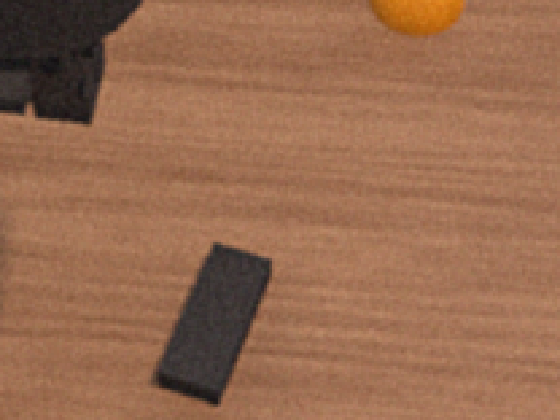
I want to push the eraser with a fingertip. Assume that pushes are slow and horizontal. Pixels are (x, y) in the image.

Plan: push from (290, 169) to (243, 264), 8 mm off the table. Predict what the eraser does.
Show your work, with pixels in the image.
In the image, it goes mostly down.
The center of mass is at (216, 322).
The push's line passes through the center of mass.
Pushing down, through the center of mass, slides it with almost no turn.
Answer: It slides along with almost no turn.
